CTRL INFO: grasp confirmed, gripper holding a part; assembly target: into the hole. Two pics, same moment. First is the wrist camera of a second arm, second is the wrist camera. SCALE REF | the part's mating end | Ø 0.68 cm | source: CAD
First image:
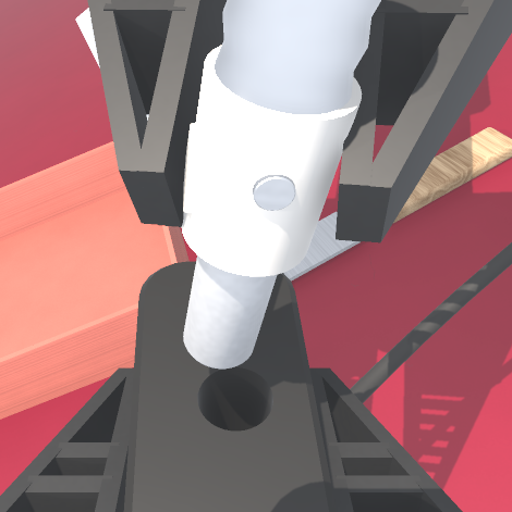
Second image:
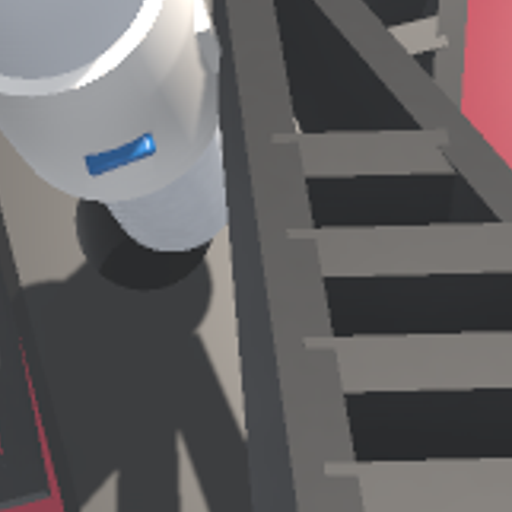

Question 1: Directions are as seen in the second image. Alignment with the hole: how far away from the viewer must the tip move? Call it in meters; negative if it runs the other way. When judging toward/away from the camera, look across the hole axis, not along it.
0.001
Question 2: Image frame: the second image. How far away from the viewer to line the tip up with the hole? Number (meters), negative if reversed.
0.001
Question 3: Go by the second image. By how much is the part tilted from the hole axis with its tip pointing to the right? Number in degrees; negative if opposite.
9
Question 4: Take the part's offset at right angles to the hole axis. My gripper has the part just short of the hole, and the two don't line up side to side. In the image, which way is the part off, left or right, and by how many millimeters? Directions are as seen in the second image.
Right, 2 mm
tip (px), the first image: [218, 341]
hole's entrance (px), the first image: [235, 397]
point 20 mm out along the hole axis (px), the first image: [240, 253]
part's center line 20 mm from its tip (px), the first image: [260, 169]
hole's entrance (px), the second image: [144, 219]
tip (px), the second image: [175, 186]
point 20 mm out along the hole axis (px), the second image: [120, 79]
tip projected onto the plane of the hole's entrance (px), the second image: [181, 233]
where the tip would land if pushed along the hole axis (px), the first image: [218, 387]
